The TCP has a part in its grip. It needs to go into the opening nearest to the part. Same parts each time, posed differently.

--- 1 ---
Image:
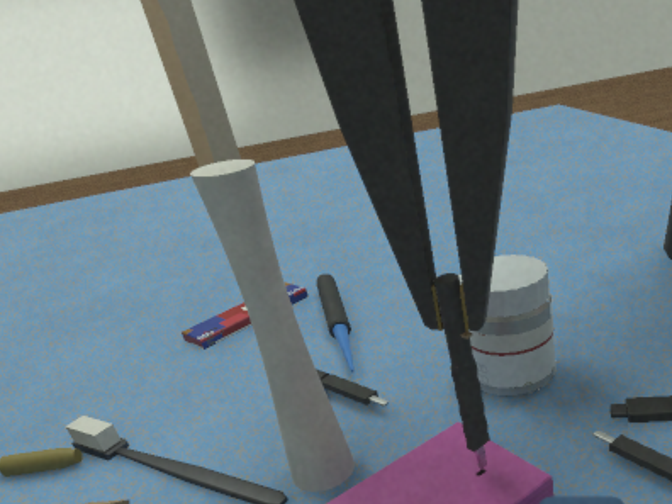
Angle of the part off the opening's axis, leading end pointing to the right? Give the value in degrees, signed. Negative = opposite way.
2.2
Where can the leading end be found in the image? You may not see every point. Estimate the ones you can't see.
(483, 466)
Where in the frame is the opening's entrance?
(480, 472)
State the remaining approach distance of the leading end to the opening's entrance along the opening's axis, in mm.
1.9 mm

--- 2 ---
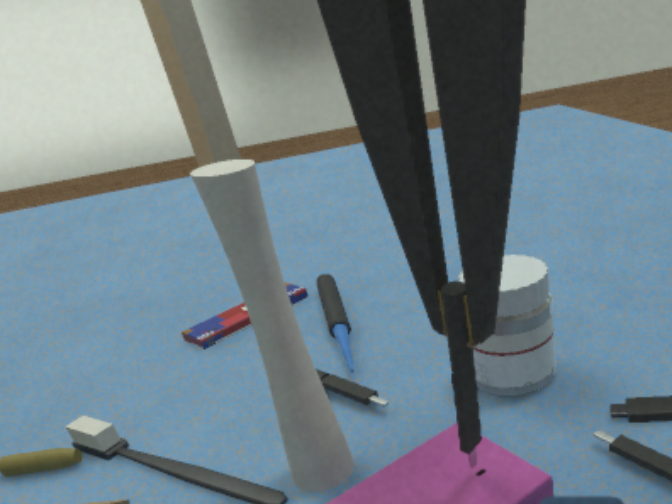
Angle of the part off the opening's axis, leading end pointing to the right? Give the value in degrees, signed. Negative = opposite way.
-1.9
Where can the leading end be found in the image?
(473, 465)
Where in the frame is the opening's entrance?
(480, 472)
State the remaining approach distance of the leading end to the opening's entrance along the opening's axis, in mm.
3.6 mm

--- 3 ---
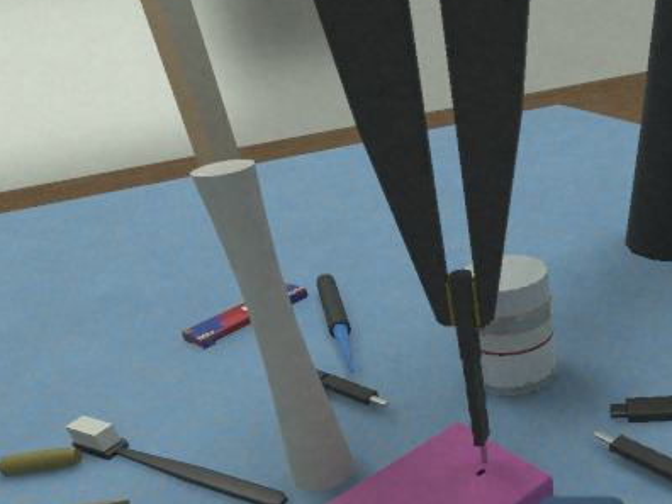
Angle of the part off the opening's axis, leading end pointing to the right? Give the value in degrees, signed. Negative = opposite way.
-0.3
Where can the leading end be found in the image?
(485, 462)
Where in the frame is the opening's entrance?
(480, 472)
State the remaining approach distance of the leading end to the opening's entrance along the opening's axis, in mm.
0.4 mm

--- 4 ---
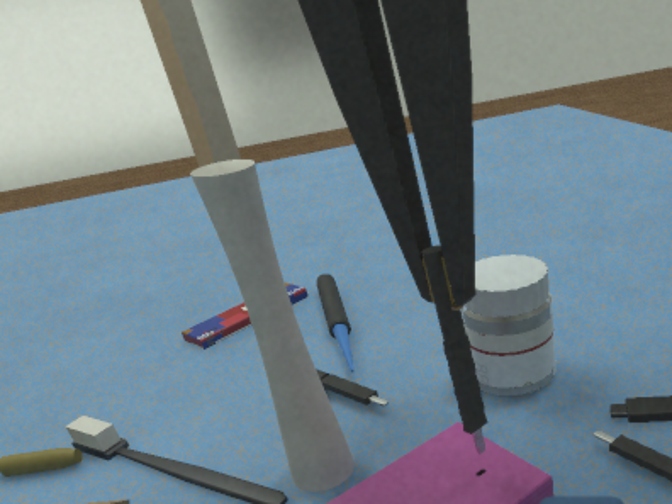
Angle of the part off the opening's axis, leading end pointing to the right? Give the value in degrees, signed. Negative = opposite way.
4.2
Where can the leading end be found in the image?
(481, 451)
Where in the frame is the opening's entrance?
(480, 472)
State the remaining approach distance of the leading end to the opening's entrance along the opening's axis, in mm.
9.6 mm

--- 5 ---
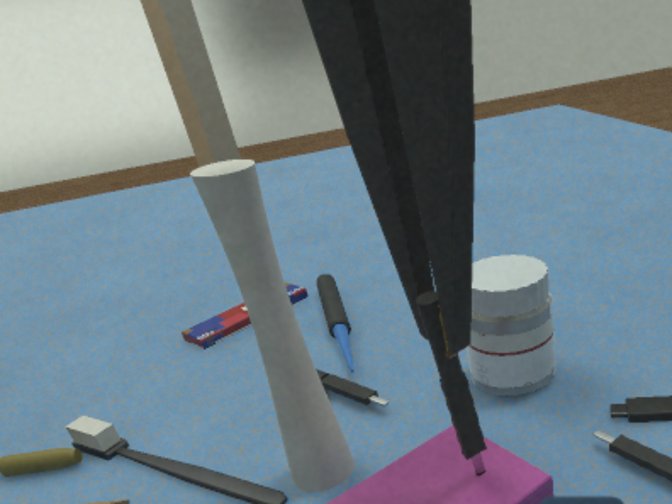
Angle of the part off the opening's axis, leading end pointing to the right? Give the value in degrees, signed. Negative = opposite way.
5.8
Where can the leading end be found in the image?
(480, 471)
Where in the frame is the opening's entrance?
(480, 472)
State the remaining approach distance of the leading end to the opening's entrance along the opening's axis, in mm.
0.3 mm
